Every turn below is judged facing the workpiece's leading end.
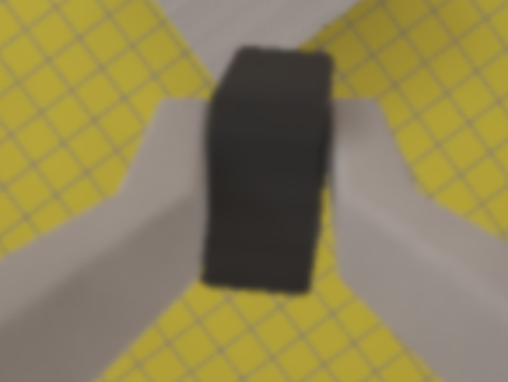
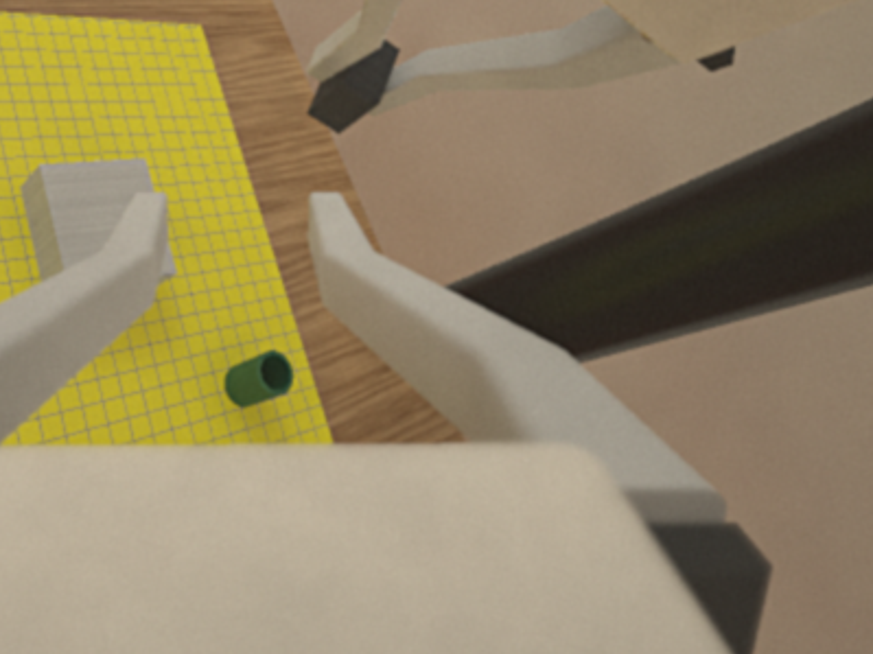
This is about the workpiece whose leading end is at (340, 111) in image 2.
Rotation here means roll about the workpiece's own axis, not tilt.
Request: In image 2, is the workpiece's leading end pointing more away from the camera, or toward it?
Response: Toward
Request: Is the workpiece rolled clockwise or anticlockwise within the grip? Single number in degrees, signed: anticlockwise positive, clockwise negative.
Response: +6
